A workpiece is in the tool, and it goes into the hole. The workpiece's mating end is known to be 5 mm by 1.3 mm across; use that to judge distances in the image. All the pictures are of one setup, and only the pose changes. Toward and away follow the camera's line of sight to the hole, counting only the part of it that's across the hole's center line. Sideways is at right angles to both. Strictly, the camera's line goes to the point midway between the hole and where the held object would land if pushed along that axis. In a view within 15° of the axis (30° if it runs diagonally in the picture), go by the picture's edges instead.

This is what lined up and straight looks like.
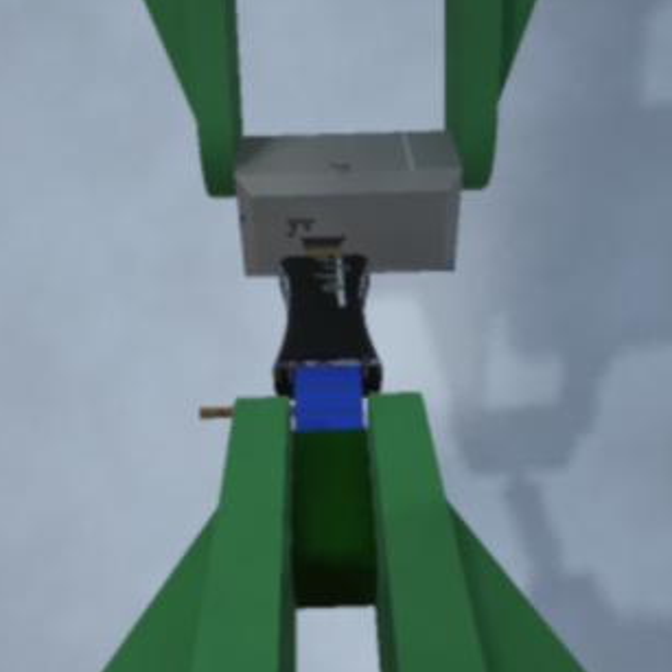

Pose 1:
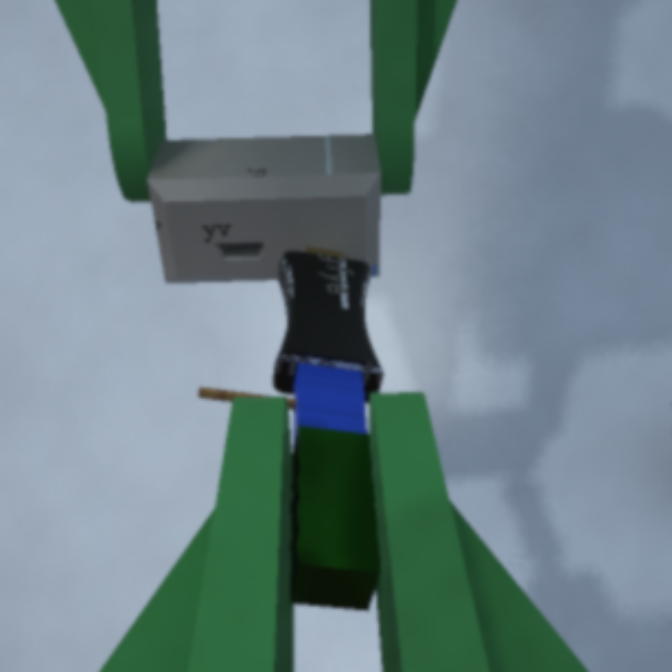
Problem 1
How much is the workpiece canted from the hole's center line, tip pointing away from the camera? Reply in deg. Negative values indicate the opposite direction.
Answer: 0

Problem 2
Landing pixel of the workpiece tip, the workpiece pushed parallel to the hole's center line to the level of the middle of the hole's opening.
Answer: (323, 252)

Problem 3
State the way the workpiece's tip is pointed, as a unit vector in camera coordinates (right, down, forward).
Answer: [-0.03, -0.67, 0.74]

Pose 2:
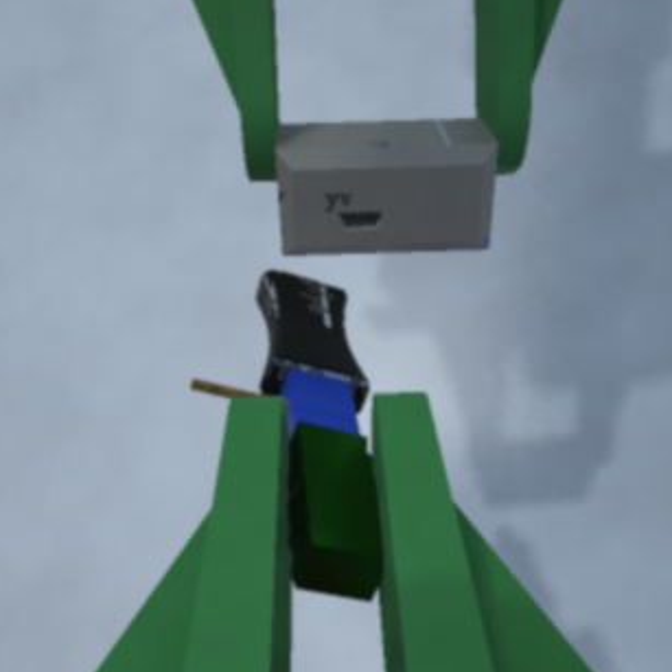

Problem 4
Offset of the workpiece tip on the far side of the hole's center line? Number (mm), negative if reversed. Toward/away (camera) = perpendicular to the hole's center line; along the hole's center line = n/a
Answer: 5.4

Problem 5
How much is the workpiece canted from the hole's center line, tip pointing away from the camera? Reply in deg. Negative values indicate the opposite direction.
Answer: 0

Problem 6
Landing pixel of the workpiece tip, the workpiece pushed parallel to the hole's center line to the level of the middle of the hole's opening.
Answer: (299, 262)

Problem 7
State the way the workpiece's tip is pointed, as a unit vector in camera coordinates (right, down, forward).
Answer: [-0.10, -0.60, 0.79]

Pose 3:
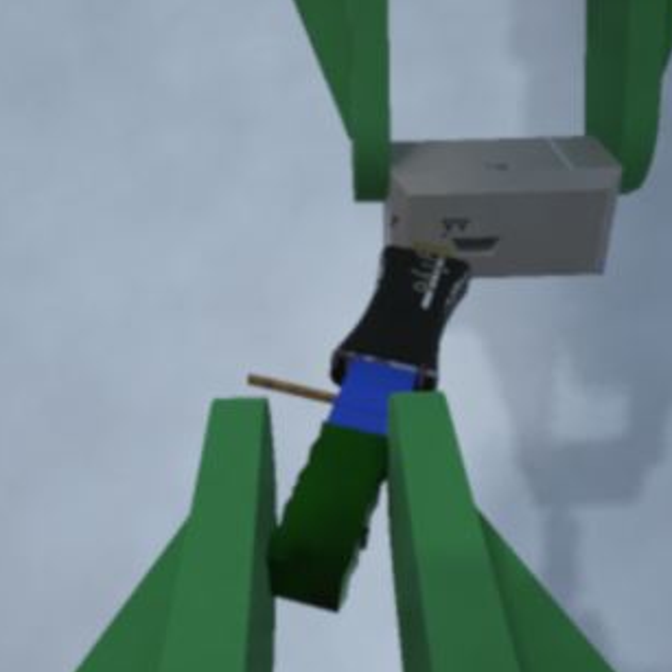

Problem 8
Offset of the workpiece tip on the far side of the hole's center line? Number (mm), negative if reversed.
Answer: -2.3

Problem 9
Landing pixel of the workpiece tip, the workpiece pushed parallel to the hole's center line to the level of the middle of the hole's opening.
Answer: (431, 245)

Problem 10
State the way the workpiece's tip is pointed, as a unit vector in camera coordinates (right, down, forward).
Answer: [0.25, -0.67, 0.70]

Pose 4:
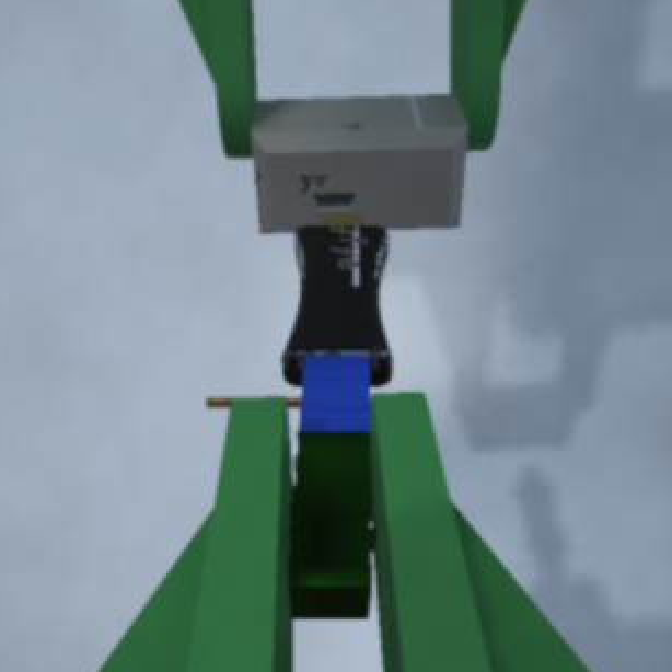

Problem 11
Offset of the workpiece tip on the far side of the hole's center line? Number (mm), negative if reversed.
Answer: -2.6

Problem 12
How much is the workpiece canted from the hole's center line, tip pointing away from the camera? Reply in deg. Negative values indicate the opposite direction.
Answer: -6

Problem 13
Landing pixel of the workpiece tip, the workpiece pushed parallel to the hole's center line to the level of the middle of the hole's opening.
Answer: (339, 182)

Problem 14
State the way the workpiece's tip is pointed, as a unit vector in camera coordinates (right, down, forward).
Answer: [0.02, -0.75, 0.66]

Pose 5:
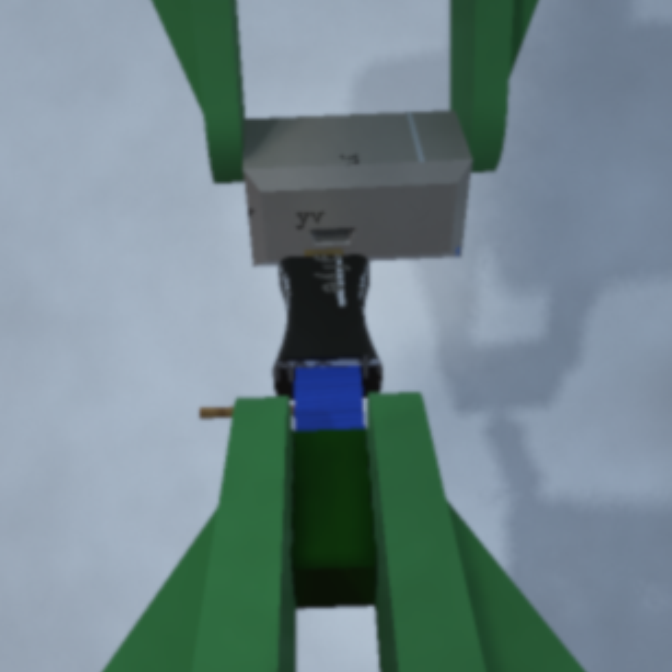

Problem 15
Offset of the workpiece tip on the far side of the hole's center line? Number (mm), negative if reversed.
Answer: 0.2

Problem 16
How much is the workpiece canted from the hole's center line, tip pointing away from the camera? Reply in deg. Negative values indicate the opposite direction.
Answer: 7

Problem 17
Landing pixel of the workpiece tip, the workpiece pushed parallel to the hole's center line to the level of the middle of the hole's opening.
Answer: (322, 239)

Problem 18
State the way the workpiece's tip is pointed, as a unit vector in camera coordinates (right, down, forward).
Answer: [-0.03, -0.67, 0.74]

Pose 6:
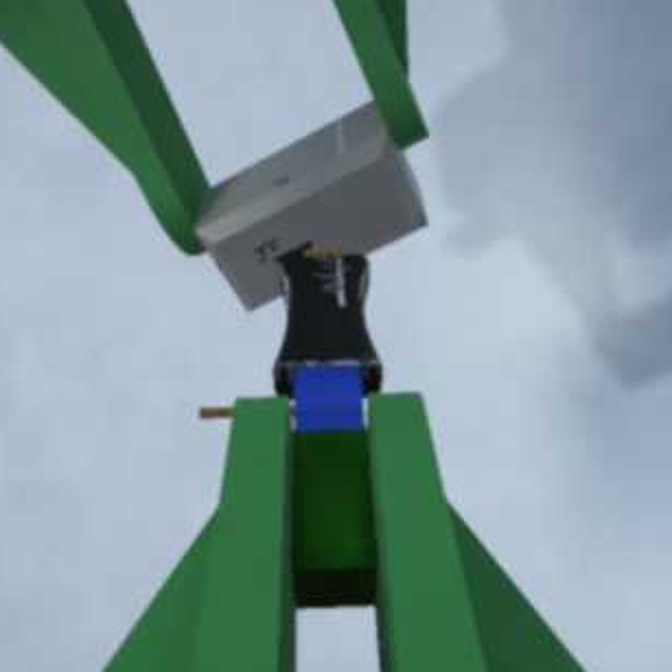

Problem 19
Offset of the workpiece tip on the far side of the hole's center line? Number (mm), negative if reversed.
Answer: -3.5

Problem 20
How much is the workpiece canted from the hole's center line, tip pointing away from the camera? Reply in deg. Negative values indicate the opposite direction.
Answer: 0

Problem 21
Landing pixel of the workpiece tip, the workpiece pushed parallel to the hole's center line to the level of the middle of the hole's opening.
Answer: (322, 232)

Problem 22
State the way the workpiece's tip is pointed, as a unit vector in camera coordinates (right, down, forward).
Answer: [-0.03, -0.67, 0.74]

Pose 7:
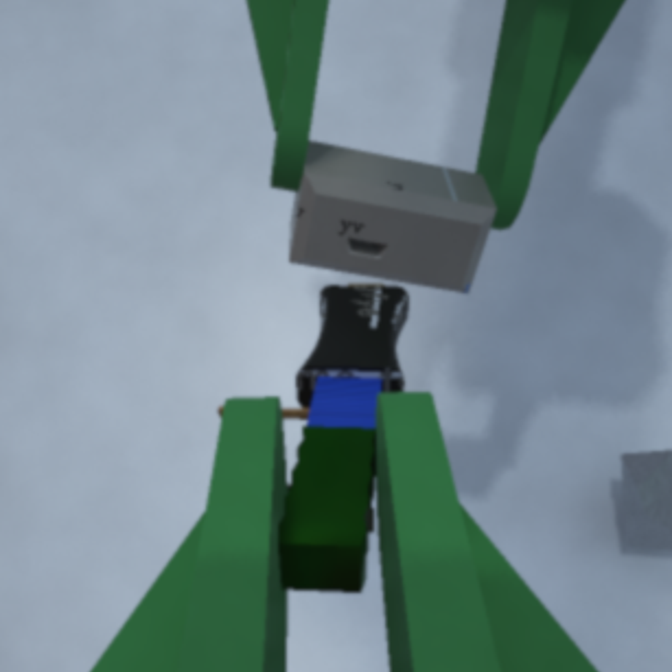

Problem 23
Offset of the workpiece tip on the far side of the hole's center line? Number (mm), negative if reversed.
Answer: -2.4

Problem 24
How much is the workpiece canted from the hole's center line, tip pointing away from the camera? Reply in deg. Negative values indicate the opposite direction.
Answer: 7

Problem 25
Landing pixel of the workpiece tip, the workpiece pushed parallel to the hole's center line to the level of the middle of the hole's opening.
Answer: (360, 234)

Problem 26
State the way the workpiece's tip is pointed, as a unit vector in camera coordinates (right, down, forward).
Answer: [0.09, -0.58, 0.81]
